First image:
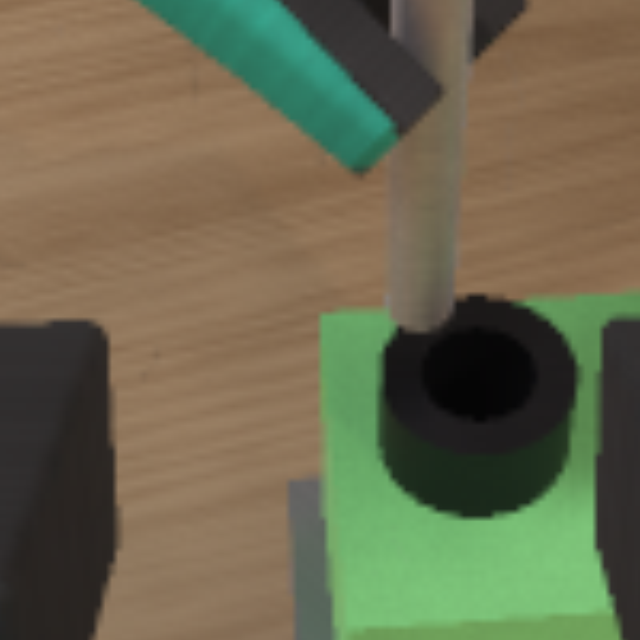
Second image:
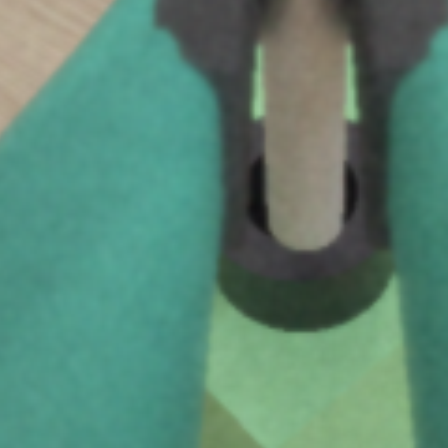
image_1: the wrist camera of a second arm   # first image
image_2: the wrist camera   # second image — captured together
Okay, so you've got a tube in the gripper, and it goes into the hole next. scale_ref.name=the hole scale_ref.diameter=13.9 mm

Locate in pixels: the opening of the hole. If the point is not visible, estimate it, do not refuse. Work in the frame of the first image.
(478, 373)

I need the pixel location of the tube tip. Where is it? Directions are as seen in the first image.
(419, 304)

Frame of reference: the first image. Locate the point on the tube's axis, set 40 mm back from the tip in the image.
(429, 67)

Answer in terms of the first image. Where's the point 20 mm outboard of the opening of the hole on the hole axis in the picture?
(487, 265)

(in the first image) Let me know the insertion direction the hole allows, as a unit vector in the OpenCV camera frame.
[0.02, 0.54, 0.84]

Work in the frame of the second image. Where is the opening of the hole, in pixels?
(299, 191)

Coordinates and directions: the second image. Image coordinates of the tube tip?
(305, 219)

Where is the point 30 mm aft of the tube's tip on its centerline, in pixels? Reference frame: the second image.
(304, 43)

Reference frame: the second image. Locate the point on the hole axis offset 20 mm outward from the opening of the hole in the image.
(292, 91)

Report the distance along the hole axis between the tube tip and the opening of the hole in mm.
8 mm

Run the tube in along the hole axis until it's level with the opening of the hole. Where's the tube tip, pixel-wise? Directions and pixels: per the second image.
(307, 253)

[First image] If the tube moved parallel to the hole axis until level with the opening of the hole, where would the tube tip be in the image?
(417, 344)

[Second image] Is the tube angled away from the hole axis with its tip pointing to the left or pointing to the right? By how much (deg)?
Left, 2°

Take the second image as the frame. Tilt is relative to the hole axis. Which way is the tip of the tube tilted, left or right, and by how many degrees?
Left, 2 degrees

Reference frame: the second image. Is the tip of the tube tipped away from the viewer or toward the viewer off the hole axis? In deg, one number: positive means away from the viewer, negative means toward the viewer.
-1

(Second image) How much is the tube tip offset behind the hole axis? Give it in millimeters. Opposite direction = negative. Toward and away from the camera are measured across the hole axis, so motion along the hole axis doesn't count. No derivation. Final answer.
-8

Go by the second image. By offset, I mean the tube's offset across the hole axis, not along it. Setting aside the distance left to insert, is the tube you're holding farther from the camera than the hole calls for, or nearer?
Nearer

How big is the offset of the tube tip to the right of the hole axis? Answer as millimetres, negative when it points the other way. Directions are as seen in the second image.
0

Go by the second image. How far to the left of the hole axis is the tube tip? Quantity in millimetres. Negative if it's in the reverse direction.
0

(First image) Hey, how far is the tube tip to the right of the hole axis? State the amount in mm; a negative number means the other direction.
-7

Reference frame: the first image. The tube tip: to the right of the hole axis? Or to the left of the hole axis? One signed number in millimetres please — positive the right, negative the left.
-7
